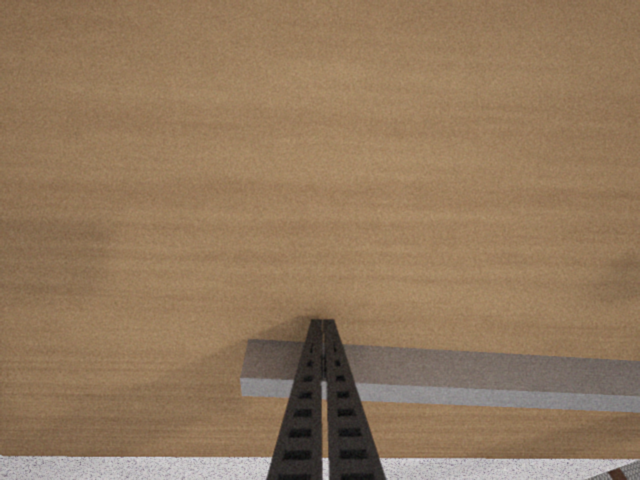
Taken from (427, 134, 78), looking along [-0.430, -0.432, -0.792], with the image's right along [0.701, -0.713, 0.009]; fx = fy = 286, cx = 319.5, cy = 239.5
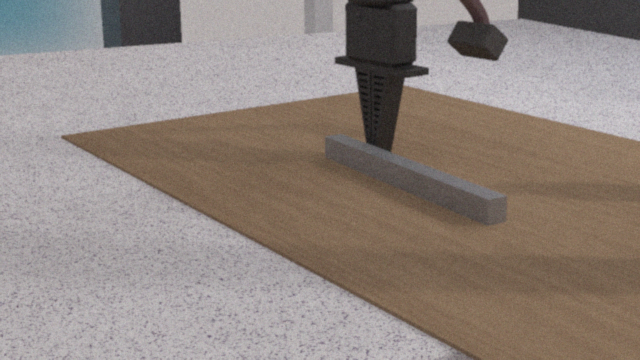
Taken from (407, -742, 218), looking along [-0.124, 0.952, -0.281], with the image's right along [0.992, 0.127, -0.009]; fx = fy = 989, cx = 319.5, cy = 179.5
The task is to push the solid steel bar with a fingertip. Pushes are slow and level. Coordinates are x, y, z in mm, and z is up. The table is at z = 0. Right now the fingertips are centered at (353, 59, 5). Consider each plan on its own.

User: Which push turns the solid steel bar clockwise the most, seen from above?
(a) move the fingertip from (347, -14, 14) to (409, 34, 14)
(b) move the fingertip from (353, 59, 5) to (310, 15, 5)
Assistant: (a)

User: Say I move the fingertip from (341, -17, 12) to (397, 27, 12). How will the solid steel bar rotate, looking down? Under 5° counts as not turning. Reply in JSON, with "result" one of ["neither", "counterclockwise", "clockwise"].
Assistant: {"result": "clockwise"}

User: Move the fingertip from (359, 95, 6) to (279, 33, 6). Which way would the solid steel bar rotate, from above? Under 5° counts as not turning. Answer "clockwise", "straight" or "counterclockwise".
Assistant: counterclockwise

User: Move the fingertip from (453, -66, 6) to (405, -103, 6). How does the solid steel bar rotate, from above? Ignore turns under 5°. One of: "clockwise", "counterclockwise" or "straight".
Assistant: clockwise

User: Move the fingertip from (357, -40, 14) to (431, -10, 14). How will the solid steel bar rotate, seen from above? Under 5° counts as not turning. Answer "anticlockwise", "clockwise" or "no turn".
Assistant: anticlockwise
